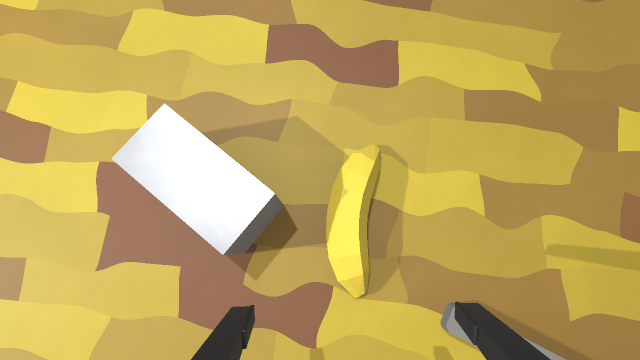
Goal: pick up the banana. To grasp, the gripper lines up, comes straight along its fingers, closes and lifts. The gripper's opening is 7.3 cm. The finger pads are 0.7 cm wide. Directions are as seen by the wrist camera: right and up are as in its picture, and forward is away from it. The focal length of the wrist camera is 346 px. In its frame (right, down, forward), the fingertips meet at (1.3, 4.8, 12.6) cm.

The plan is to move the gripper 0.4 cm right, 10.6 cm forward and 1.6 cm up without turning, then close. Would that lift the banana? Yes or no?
No
